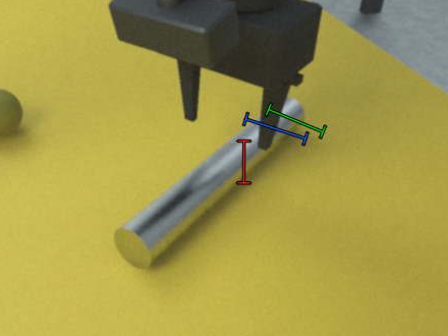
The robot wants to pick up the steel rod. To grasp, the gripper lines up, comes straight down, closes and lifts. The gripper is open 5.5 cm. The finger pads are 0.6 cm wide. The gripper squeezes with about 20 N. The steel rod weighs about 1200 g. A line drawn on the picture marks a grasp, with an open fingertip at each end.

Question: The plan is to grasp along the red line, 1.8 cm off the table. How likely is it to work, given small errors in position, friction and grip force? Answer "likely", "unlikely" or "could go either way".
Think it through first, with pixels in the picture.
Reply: Open fingertips: (243, 183) and (244, 141)
Way in: a finger hits the steel rod at (248, 129).
Answer: unlikely
